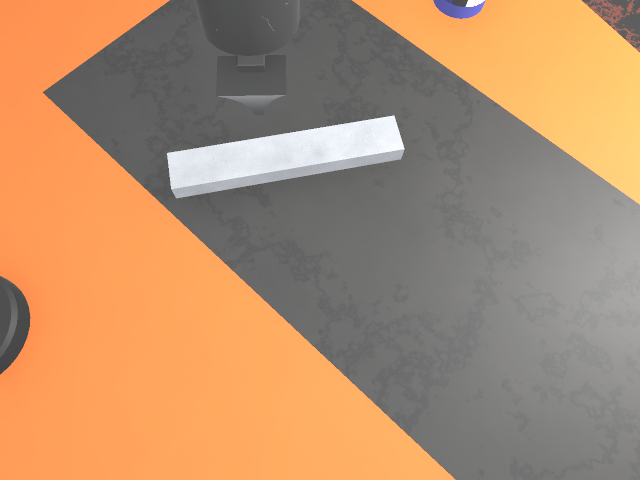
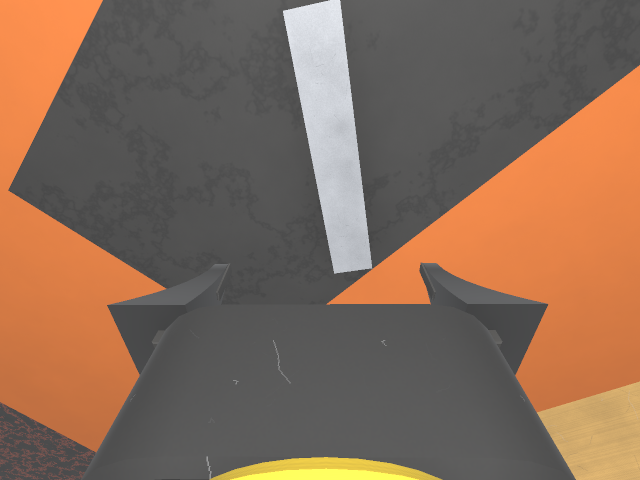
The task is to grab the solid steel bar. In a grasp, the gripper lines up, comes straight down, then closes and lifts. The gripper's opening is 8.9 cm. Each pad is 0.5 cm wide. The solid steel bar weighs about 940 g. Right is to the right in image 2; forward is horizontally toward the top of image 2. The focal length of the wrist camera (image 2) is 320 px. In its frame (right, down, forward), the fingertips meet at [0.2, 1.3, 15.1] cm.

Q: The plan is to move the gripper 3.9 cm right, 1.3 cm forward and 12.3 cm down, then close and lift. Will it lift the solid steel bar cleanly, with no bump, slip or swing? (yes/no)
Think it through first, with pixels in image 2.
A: Open fingertips: [317, 162] and [431, 161]
Their height above the table: 0.7 cm
Way in: a finger hits the solid steel bar at [316, 169].
Answer: no

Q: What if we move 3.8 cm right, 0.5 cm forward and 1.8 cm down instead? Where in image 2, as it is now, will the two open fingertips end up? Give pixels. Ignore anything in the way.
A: [312, 239] and [487, 238]

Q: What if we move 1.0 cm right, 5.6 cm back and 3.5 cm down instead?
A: [272, 305] and [408, 305]

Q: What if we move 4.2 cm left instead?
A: [144, 266] and [331, 266]

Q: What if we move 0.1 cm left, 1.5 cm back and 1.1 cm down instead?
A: [238, 277] and [407, 277]
